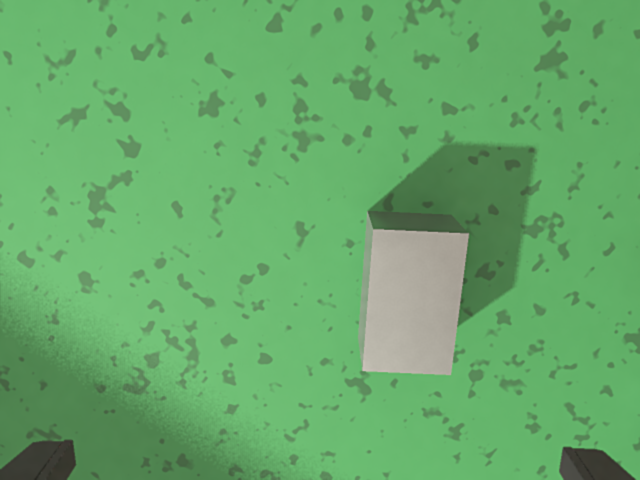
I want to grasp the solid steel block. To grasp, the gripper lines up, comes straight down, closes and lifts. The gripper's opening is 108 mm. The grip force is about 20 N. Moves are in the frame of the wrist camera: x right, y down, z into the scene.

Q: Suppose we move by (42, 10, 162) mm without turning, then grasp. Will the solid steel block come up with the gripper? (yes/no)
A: no
